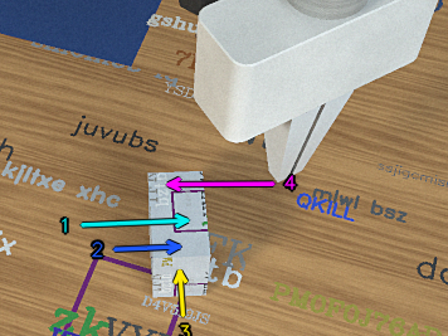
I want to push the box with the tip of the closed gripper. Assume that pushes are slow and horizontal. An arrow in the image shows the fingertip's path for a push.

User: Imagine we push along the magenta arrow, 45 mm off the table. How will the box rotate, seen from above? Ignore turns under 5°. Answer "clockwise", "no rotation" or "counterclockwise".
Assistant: counterclockwise
